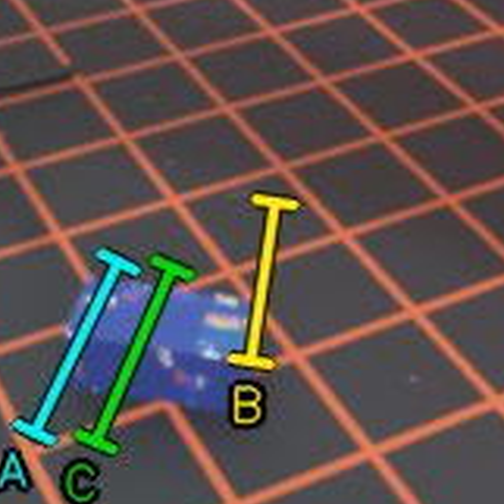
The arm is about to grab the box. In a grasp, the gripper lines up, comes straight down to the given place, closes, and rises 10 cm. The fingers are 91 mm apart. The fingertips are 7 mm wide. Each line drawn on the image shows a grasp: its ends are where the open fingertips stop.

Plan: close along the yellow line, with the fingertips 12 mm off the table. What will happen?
A finger hits the box on the way in.
